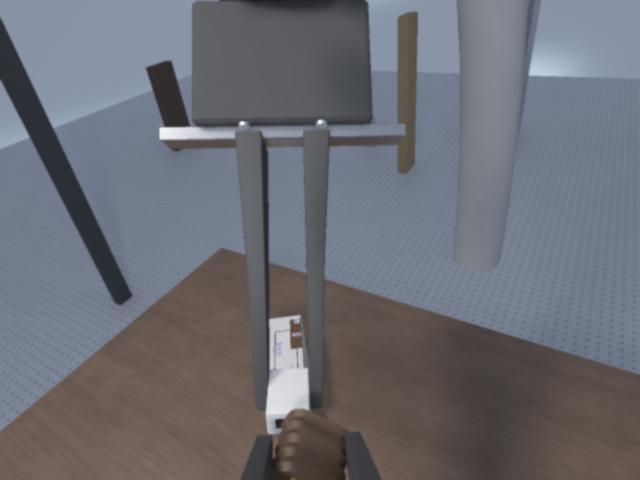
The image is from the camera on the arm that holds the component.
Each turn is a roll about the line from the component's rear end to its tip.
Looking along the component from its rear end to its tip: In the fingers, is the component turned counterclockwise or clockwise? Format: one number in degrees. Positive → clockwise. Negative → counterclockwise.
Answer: 27

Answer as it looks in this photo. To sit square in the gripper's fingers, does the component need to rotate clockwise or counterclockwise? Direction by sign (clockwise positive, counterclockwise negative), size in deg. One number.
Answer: -27
